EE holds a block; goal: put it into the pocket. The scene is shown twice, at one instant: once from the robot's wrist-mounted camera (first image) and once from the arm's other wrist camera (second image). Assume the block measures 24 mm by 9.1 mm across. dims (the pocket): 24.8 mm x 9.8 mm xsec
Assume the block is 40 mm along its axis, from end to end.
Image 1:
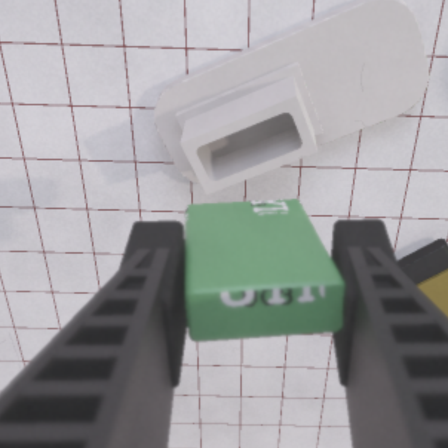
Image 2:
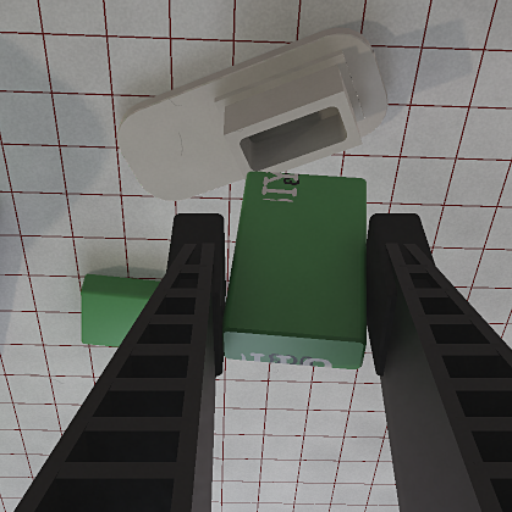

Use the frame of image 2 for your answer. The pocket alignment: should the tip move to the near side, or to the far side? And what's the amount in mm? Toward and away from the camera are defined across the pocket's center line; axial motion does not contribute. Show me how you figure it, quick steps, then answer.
Image 2: tip at (305, 189), pocket at (293, 139)
Image 1: tip at (243, 221), pocket at (249, 147)
Let g be the gap along the axis, d the offset away from image 2's camera, and s the offset to the right in image 2
s ≈ 1.4 mm
In image 2 it looks 10.2 mm out along the axis: 0.49 g + 0.87 d - 0.01 s = 10.2
In image 1 it looks 15.0 mm out along the axis: 0.4 g - 0.9 d + 0.17 s = 15.0
Solving: g = 27.9 mm, d = -4.0 mm
Answer: 4.0 mm to the far side

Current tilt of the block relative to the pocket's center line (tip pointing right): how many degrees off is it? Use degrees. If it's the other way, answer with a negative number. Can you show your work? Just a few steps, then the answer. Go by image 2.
Tip at (305, 189)
30 mm back along its center line: (296, 304)
If it were straight, that would be at (316, 285)
The difference has a component of 22.9 px left
At about 5.76 px/mm, that's 22.9 / 5.76 = 4.0 mm
Its back end leans asin(4.0 / 30) = 8° that way, so its tip points right
Answer: 8

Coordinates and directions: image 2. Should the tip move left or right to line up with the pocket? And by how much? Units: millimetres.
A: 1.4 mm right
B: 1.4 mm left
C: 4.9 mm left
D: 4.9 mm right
B

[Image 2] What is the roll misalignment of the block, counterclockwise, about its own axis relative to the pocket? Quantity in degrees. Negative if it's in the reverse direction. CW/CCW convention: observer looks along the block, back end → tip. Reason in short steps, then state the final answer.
Across its tip, its midline runs from (249, 185) to (362, 193)
Matched to the pocket, that would run from (253, 201) to (360, 176)
So it's rolled about 22° clockwise
Answer: -22

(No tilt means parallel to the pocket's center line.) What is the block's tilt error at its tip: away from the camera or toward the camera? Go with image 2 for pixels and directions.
The tip is off by 9° toward the camera.
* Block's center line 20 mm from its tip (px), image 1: (253, 260)
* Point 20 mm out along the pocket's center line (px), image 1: (248, 185)
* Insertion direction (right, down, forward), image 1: [0.00, -0.60, 0.80]
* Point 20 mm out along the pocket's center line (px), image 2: (298, 185)
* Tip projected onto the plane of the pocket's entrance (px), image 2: (297, 124)
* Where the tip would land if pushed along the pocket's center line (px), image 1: (245, 164)

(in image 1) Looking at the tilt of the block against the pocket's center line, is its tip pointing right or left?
Left
